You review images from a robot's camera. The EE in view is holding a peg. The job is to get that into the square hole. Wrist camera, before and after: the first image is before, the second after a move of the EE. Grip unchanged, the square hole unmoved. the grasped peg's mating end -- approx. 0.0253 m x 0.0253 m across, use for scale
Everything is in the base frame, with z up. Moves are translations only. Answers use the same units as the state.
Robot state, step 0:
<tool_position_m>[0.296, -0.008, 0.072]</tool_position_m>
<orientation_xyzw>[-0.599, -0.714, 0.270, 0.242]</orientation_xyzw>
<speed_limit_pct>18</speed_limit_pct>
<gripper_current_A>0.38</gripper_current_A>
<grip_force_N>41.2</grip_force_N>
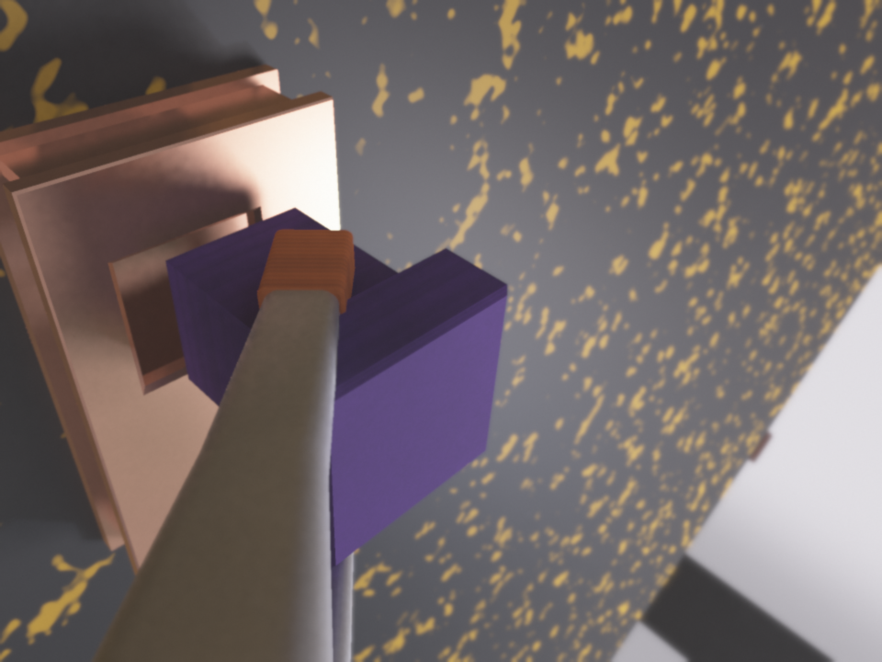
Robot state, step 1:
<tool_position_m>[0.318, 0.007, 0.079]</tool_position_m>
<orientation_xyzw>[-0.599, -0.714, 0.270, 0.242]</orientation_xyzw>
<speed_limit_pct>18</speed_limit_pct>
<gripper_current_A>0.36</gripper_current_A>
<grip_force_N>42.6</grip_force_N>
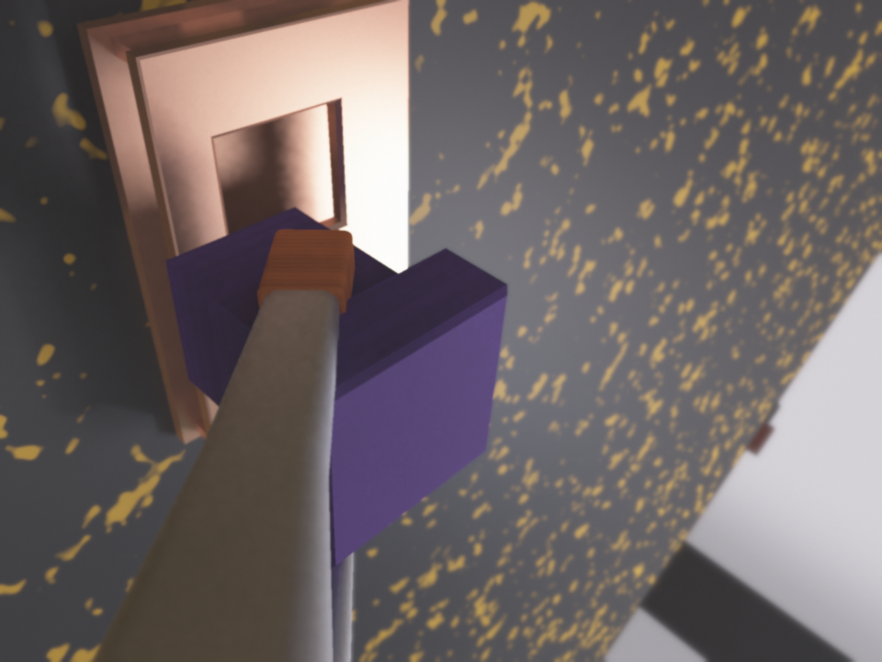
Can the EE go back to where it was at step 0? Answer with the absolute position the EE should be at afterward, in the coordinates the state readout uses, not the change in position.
[0.296, -0.008, 0.072]

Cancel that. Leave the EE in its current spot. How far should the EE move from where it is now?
[0.000, 0.000, 0.000]

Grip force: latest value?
42.6 N
